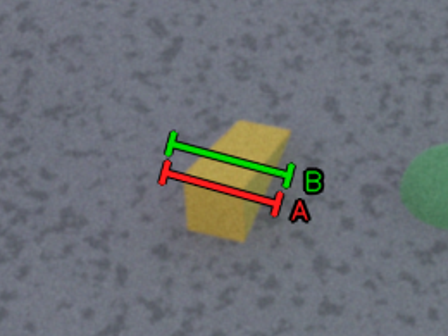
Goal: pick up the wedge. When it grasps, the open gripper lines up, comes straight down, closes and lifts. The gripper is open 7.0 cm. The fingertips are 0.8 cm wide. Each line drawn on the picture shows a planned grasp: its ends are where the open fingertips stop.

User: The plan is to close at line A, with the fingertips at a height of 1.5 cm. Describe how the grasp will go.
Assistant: It's held firmly, and lifts cleanly.
